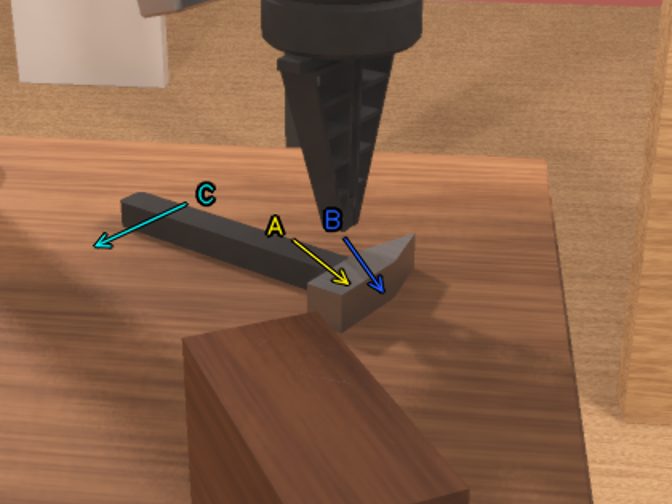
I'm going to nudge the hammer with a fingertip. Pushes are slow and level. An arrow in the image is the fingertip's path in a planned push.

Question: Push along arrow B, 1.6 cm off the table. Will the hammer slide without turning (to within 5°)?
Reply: No
